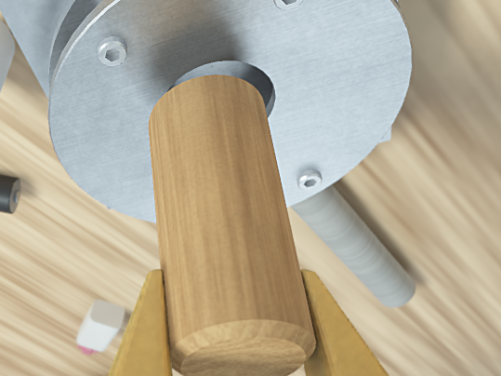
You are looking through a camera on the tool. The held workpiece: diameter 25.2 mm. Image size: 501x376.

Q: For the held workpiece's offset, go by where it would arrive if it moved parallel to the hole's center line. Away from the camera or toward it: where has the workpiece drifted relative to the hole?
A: Toward it
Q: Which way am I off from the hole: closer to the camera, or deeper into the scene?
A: Closer to the camera.
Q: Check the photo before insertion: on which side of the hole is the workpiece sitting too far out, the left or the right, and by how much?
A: The left, 2.8 mm
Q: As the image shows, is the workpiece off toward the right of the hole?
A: No
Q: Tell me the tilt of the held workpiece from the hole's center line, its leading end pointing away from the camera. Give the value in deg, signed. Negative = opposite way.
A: 0
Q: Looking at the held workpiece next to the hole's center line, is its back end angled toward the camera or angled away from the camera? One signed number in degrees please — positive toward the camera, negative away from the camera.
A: 0
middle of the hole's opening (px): x=216, y=107
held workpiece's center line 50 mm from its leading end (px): x=234, y=311
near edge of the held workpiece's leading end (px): x=198, y=77
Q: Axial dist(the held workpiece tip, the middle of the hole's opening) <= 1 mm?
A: no
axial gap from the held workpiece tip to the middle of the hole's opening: 7.0 mm
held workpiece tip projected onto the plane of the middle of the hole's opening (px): x=201, y=92
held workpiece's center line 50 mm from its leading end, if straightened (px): x=234, y=311
